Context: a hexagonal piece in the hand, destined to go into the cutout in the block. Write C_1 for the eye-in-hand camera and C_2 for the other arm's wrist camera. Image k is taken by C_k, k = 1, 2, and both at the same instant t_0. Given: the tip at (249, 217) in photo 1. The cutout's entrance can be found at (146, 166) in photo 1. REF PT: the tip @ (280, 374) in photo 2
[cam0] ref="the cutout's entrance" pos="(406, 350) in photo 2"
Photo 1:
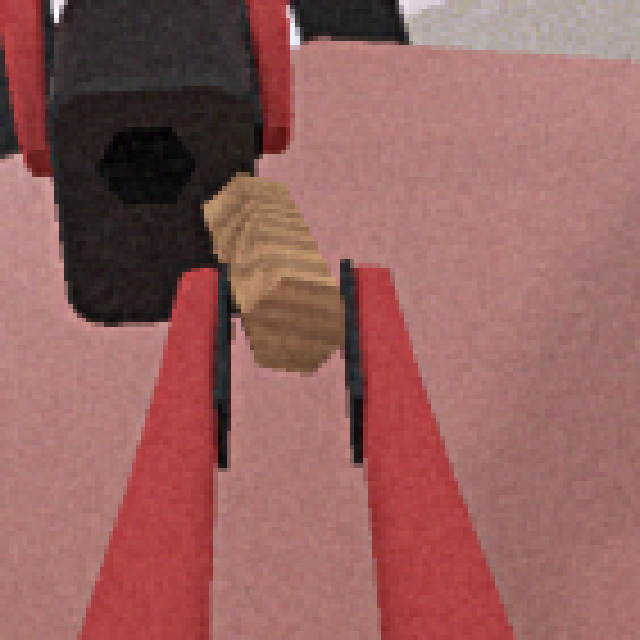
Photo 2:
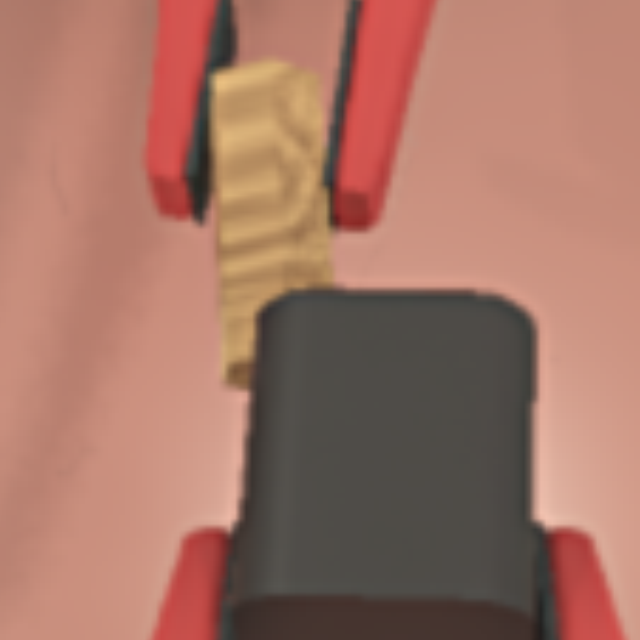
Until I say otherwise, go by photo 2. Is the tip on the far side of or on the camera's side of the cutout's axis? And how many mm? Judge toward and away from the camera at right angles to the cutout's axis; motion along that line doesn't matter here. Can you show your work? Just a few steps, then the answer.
Photo 2: tip at (280, 374), cutout at (406, 350)
Photo 1: tip at (249, 217), cutout at (146, 166)
Let g be the gap along the axis, d the offset away from photo 2's camera, and s the offset to the right in photo 2
s ≈ -11.7 mm
In photo 2 it looks -2.8 mm out along the axis: 0.86 g - 0.5 d - 0.02 s = -2.8
In photo 1 it looks 6.3 mm out along the axis: 0.5 g + 0.86 d + 0.13 s = 6.3
Solving: g = 1.3 mm, d = 8.3 mm
Final answer: 8.3 mm to the far side
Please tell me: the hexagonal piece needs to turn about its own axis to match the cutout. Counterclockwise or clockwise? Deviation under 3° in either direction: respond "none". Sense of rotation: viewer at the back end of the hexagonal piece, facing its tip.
Counterclockwise
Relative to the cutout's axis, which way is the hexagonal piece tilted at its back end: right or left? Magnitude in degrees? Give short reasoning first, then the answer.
Tip at (280, 374)
30 mm back along its center line: (263, 98)
If it were straight, that would be at (300, 122)
The difference has a component of 36.5 px left
At about 9.76 px/mm, that's 36.5 / 9.76 = 3.7 mm
Its back end leans asin(3.7 / 30) = 7° that way, so its tip points right
Final answer: 7° left
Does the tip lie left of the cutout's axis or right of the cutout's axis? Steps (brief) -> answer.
Tip at (280, 374), cutout at (406, 350)
Gap along the axis ≈ 1.3 mm
Pushed straight in, it lands at (279, 386)
Its miss has a component of 124.7 px left
Scale that way ≈ 10.65 px/mm
Offset = 124.7 / 10.65 = 11.7 mm
Final answer: Left
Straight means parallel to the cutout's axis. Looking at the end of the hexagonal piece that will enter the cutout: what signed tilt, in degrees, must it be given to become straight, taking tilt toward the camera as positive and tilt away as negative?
9°
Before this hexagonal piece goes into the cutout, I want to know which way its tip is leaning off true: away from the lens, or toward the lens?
Away from the lens
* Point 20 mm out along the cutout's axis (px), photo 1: (147, 256)
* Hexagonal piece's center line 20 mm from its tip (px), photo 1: (278, 283)
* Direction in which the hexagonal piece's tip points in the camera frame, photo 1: [-0.19, -0.36, 0.91]
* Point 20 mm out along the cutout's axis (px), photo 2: (414, 172)
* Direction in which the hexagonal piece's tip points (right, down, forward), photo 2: [0.08, 0.94, -0.34]
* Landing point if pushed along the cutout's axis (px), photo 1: (249, 211)
